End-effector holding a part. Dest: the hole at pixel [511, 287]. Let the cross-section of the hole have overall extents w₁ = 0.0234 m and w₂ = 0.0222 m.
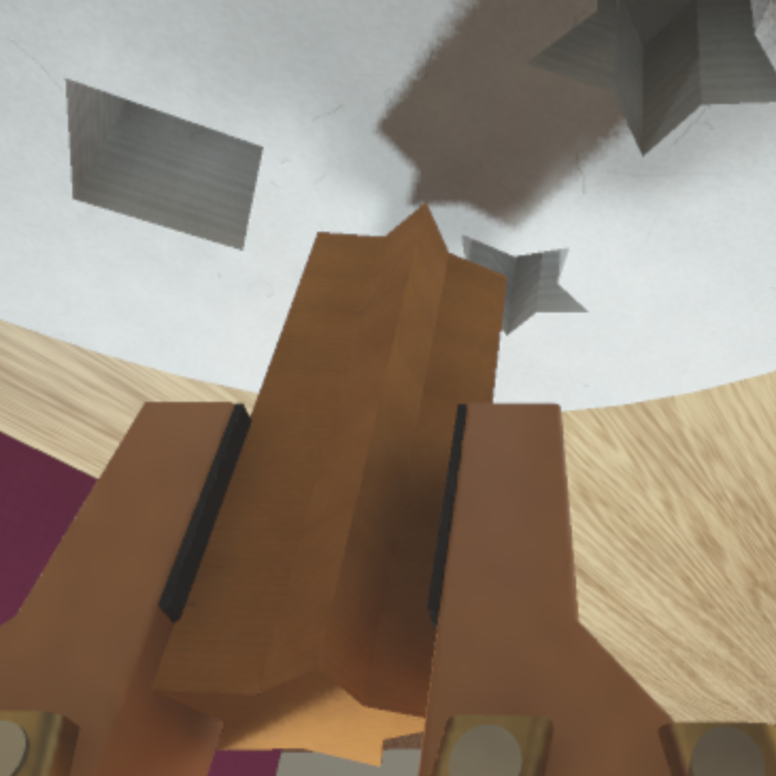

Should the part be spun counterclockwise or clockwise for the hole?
Clockwise
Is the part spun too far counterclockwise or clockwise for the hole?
Counterclockwise
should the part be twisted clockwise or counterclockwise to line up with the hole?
clockwise
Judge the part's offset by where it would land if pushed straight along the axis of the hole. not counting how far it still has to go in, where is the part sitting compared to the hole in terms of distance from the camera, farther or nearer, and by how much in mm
nearer, 10.9 mm
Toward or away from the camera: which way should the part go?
Away from the camera
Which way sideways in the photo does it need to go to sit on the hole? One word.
right
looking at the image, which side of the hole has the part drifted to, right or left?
left
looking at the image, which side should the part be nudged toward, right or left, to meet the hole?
right
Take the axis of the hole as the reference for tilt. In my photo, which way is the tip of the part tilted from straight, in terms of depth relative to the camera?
Away from the camera
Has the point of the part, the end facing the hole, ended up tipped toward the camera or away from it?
Away from it
